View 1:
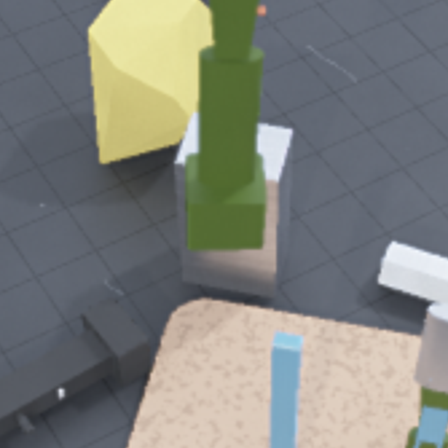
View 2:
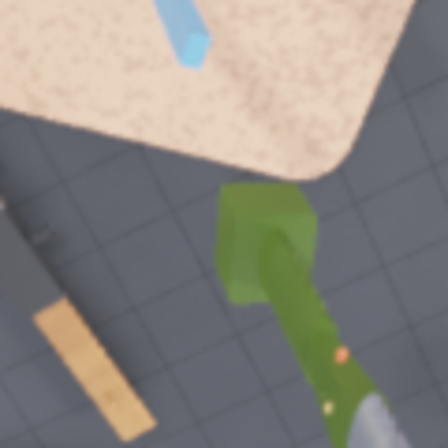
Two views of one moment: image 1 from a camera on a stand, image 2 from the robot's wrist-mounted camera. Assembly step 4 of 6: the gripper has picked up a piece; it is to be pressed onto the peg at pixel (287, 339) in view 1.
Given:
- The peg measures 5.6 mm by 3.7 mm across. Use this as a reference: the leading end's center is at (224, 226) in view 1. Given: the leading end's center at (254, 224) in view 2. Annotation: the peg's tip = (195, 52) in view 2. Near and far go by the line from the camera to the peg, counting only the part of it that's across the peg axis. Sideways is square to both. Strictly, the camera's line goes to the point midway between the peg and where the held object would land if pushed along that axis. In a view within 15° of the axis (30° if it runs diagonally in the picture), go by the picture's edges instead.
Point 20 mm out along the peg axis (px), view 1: (290, 276)
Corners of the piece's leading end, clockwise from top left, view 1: (185, 202), (259, 201), (263, 251), (187, 251)
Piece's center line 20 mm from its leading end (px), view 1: (227, 142)
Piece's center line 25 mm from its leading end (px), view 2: (295, 303)
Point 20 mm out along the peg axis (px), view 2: (216, 97)
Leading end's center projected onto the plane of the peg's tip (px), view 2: (211, 123)
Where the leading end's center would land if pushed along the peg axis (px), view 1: (227, 356)
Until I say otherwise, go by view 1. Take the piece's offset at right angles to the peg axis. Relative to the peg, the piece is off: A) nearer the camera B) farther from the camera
A
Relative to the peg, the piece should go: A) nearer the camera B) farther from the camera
B
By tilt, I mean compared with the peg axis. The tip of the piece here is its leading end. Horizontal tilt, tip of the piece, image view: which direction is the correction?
Right
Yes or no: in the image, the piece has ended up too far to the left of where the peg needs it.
Yes
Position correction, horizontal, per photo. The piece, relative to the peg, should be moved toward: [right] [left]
Right
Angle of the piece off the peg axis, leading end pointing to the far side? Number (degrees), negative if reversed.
1
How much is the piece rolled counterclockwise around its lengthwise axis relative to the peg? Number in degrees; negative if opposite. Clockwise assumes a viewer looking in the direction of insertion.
16
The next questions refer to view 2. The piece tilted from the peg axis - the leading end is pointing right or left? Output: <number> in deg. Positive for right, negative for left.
-2
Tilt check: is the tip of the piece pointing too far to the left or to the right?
left
